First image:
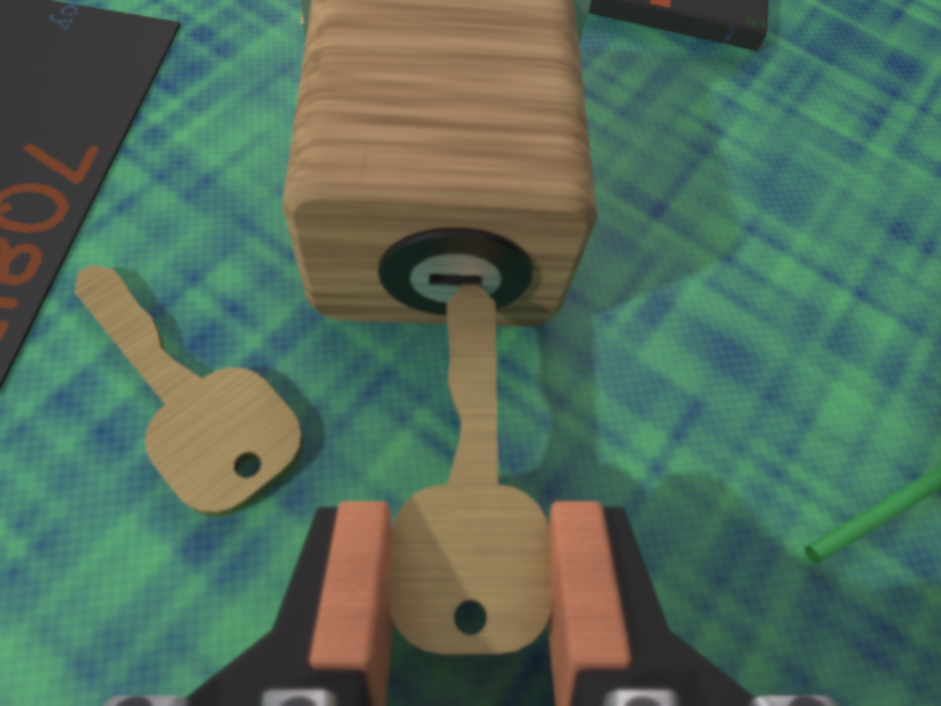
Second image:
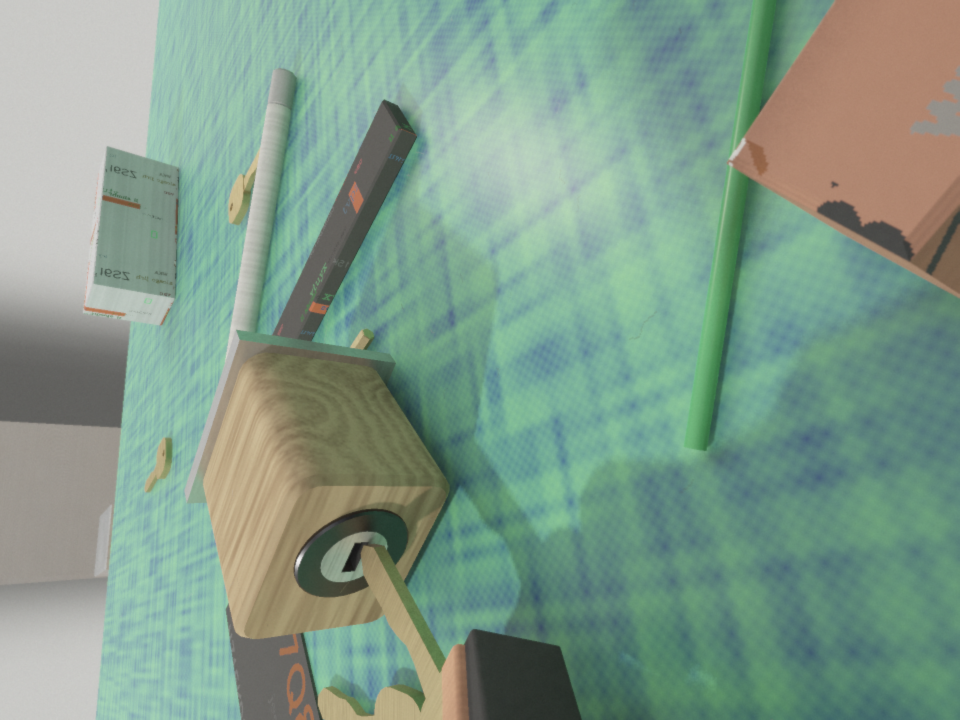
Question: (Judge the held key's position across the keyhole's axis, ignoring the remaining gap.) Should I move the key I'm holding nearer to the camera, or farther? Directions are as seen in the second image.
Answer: I should move it farther.
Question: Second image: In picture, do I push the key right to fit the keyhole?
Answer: No
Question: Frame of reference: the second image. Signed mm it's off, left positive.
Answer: -2.8 mm
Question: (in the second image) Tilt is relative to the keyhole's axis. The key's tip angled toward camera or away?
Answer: toward
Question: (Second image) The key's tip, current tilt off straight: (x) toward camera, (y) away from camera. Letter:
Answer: x
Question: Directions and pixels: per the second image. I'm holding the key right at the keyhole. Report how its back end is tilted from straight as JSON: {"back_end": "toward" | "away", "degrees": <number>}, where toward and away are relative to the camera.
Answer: {"back_end": "away", "degrees": 2}
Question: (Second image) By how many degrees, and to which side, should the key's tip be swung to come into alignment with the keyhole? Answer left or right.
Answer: 2 degrees, right
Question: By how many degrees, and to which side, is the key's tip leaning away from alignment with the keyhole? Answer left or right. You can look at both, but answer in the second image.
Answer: 2 degrees, left
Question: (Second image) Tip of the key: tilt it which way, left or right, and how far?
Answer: 2° to the right
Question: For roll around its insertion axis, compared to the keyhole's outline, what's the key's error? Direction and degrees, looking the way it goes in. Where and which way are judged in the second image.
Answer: Counterclockwise 5°
